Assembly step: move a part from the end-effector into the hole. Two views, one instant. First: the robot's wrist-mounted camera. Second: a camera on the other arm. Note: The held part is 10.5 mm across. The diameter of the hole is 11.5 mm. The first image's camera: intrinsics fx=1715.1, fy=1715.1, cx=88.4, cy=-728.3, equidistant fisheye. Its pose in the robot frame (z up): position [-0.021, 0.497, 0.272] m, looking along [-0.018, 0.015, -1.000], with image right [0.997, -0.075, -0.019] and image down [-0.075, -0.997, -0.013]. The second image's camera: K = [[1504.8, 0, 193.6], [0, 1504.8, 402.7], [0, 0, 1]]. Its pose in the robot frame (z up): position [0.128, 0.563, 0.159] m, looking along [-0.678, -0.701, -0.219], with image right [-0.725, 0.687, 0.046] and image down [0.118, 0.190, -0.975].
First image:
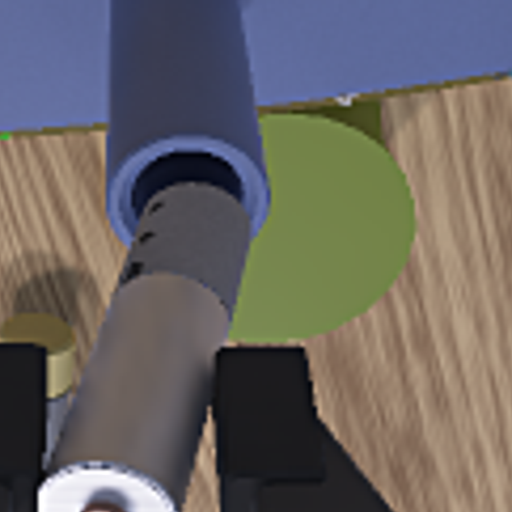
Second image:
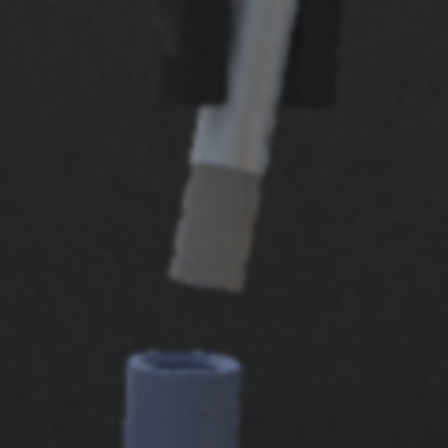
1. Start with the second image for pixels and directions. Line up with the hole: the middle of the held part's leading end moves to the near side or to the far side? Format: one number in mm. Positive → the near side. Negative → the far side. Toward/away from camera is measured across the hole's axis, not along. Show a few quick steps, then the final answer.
The second image: tip at x=204, y=285, hole at x=184, y=362
The first image: tip at x=196, y=227, hole at x=188, y=202
Let g be the gap along the axis, d the offset away from the second image's camera, and s the offset to the right in the second image
s ≈ 2.4 mm
In the second image it looks 11.1 mm out along the axis: 0.98 g + 0.19 d = 11.1
In the first image it looks 0.6 mm across the axis (right is positive): -0.69 d - 0.72 s = 0.6
Solving: g = 12.0 mm, d = -3.4 mm
So: -3.4
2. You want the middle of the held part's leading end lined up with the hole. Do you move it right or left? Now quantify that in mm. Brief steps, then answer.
Tip at x=204, y=285, hole at x=184, y=362
Gap along the axis ≈ 12.0 mm
Pushed straight in, it lands at x=201, y=367
Its miss has a component of 16.6 px right
Scale that way ≈ 6.87 px/mm
Offset = 16.6 / 6.87 = 2.4 mm
So: 2.4 mm left
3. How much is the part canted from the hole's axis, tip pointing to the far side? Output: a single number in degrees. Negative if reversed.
-7
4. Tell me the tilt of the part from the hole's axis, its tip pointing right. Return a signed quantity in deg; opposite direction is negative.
-8
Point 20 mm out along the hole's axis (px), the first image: x=195, y=308
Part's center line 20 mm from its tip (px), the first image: x=161, y=342
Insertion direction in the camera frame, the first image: [0.02, 0.01, 1.00]
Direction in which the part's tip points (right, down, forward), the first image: [0.20, 0.02, 0.98]
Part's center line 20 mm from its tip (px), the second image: x=231, y=146
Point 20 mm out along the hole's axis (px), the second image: x=190, y=225
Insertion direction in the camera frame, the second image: [-0.05, 0.97, 0.22]
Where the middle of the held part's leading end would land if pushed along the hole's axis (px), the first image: x=192, y=168
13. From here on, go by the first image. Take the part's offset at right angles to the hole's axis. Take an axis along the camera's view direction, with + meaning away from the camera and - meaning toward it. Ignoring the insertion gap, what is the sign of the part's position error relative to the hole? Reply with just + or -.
-
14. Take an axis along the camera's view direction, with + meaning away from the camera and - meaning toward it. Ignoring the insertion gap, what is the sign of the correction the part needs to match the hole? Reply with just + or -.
+
